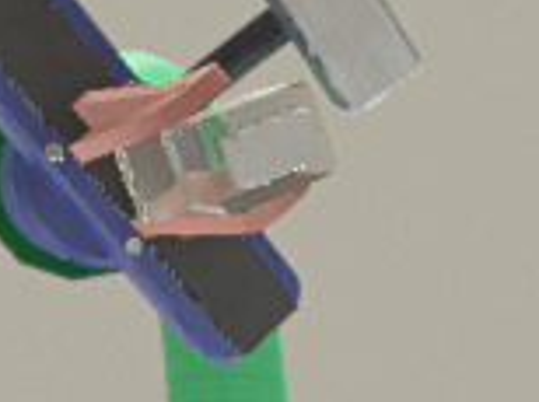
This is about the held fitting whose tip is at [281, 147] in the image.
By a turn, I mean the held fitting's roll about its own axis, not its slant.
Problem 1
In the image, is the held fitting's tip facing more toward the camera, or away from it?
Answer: toward

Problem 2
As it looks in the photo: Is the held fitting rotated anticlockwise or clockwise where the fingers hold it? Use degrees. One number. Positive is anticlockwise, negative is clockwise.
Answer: -18

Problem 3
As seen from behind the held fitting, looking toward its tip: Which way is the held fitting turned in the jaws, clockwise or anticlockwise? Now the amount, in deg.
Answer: 18 degrees anticlockwise
